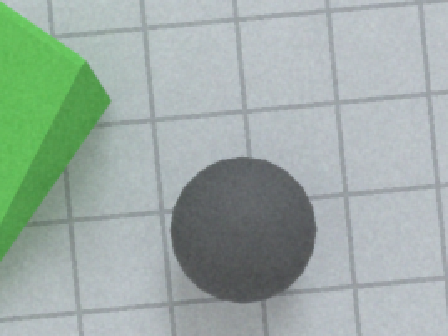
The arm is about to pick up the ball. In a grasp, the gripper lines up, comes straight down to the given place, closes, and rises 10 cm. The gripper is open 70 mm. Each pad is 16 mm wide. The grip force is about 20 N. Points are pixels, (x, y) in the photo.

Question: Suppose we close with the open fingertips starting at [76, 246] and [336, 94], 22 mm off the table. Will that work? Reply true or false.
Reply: false
